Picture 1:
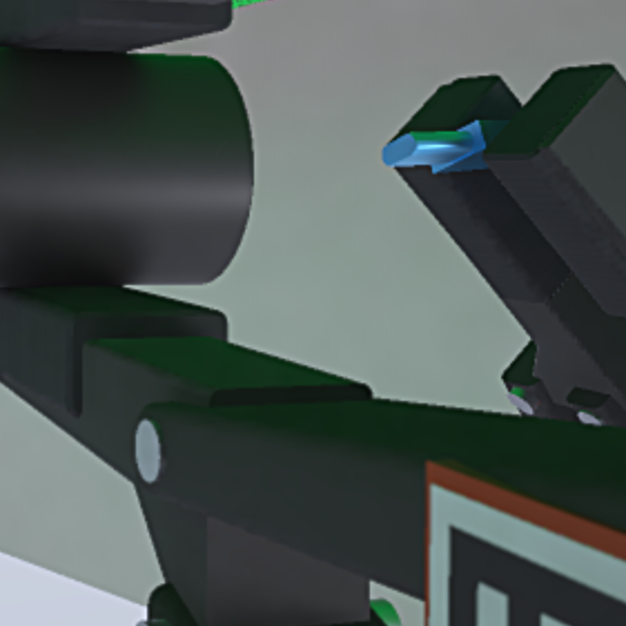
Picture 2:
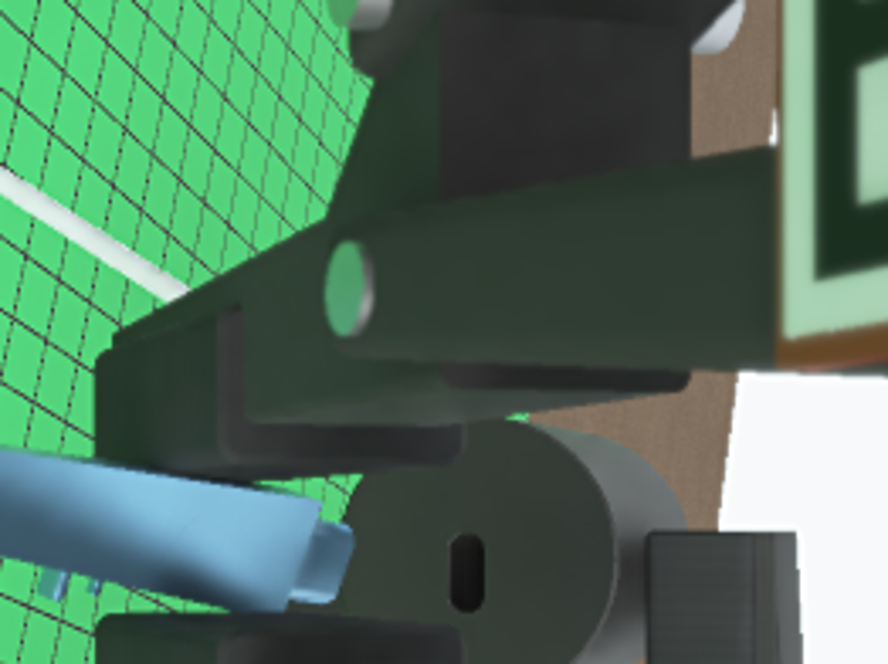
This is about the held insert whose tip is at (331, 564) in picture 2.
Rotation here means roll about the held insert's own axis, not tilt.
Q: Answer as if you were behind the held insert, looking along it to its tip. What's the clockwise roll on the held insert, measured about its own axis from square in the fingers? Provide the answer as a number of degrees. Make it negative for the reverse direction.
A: 19
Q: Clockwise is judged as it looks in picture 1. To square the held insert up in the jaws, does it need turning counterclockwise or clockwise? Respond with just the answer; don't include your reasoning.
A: clockwise
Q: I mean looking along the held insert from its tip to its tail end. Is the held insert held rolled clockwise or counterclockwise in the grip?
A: counterclockwise
